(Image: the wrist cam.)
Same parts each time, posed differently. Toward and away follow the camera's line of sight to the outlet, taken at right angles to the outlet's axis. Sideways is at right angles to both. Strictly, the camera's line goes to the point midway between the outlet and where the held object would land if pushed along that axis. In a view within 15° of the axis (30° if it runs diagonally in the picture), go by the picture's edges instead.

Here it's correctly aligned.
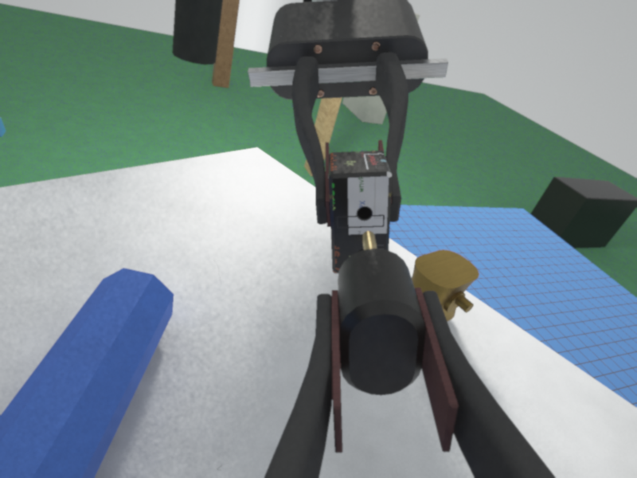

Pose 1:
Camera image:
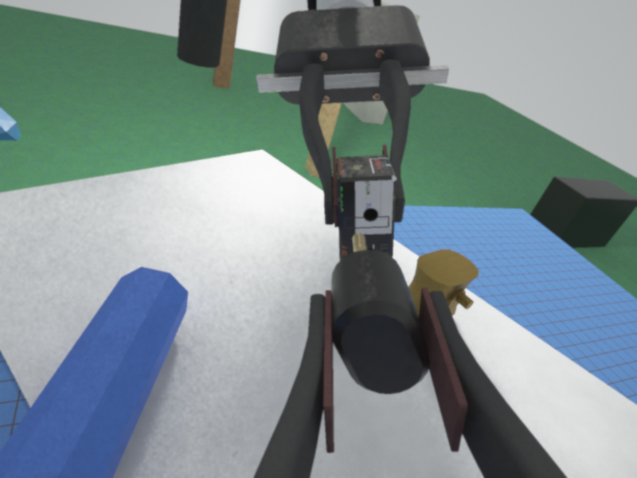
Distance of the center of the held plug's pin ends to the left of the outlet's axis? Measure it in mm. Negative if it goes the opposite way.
2.4
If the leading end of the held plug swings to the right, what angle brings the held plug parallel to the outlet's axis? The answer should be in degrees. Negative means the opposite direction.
0
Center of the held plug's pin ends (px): x=367, y=259
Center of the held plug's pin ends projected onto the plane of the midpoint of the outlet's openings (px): x=362, y=225

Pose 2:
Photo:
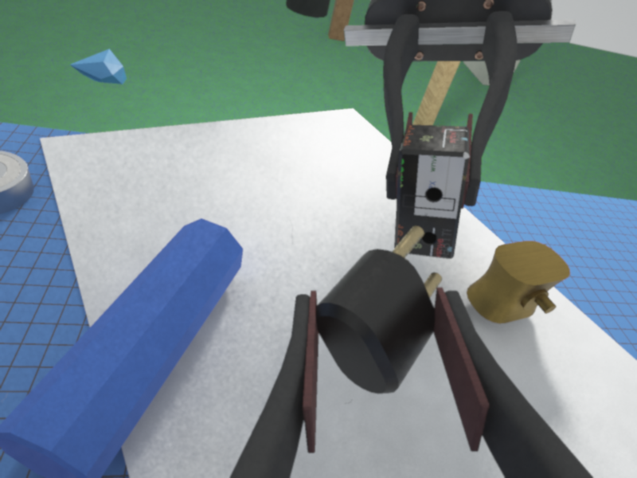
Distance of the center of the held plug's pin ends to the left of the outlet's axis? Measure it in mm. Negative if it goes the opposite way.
-0.4
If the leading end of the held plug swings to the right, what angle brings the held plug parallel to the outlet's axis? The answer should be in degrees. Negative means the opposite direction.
-21
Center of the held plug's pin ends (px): x=427, y=254
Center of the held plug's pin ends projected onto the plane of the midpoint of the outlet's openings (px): x=431, y=224

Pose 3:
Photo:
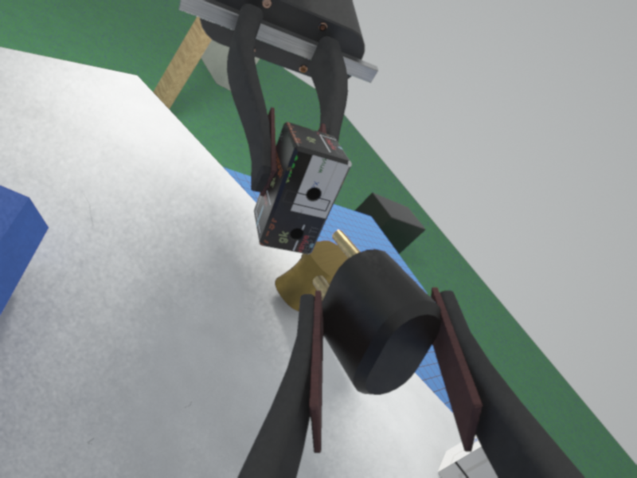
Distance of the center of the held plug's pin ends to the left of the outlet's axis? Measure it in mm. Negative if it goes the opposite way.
-2.1
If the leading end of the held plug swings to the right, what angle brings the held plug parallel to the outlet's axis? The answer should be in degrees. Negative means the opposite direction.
11
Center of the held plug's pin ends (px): x=327, y=257
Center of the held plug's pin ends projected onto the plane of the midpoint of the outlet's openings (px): x=313, y=220

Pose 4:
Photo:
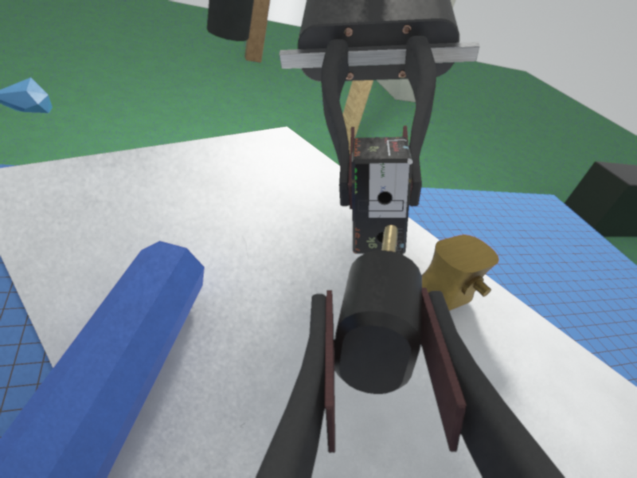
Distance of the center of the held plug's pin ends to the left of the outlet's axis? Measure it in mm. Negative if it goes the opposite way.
-0.2
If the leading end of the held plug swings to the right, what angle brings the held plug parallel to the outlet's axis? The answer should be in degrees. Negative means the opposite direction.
-7
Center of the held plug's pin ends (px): x=387, y=251
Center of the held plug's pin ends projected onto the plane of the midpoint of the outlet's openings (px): x=384, y=212

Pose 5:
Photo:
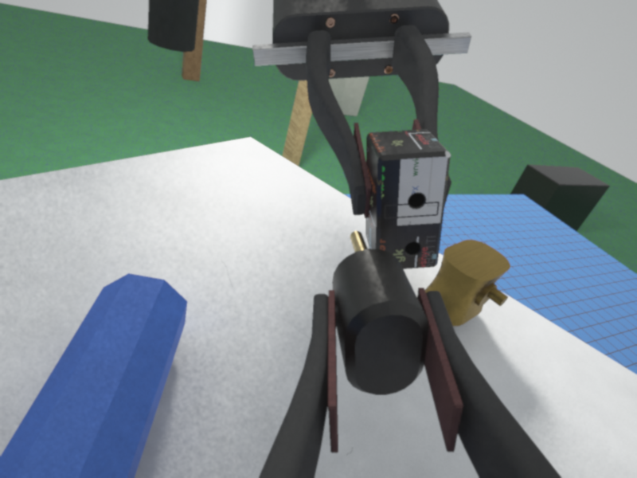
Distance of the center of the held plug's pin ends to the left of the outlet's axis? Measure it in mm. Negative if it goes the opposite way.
23.1
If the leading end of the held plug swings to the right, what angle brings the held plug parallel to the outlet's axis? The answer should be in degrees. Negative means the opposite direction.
3
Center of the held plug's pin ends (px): x=355, y=258
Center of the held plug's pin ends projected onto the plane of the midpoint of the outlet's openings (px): x=355, y=258
